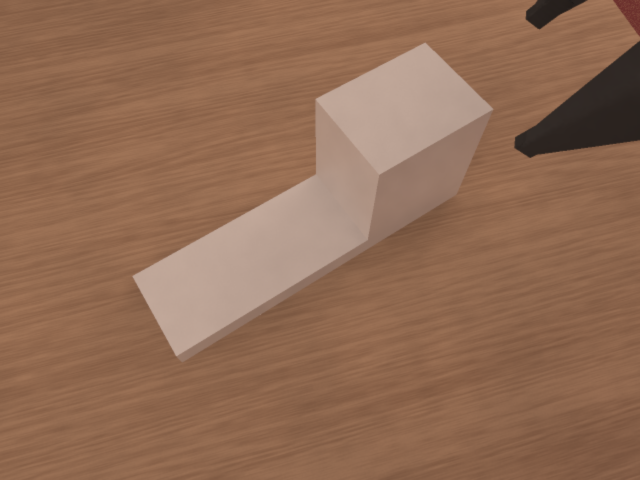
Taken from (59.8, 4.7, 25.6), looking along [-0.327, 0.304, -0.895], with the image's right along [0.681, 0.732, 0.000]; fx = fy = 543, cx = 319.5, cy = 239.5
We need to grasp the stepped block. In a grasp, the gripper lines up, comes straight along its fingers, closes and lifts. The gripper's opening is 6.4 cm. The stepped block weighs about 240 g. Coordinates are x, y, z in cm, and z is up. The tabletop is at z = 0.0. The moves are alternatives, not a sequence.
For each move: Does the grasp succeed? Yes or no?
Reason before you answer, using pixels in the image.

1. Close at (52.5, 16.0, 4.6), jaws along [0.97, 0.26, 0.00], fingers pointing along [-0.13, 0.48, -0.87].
Open fingertips: (333, 158) and (457, 222)
Their height above the table: 4.6 cm
Way in: a finger hits the stepped block at (334, 148).
Answer: No

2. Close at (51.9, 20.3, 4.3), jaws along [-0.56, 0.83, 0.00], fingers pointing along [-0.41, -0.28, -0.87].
Open fingertips: (436, 189) and (452, 85)
Their height above the table: 4.3 cm
Way in: clear.
The fingers overlap it by 3.2 cm from their tips.
They meet a corner or a slope.
That's too steep for friction to hold.
Answer: No
